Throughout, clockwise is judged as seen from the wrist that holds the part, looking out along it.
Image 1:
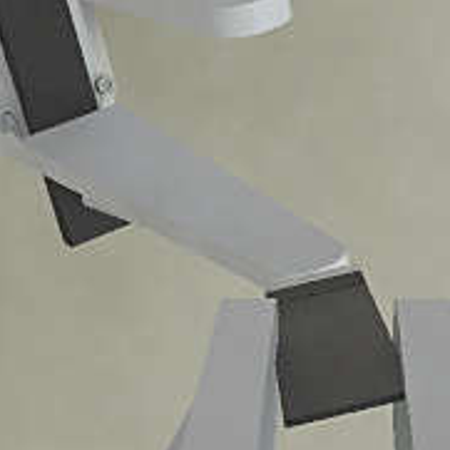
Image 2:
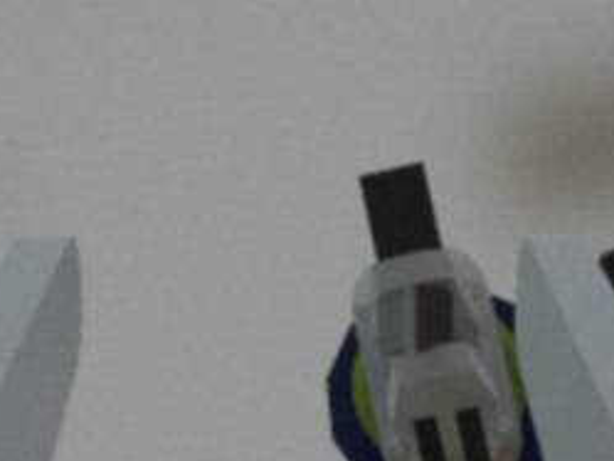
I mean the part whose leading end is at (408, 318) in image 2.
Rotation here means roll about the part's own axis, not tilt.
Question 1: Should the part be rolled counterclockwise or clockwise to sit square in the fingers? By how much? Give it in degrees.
clockwise, 13°

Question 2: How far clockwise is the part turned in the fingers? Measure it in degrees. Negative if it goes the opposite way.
-13
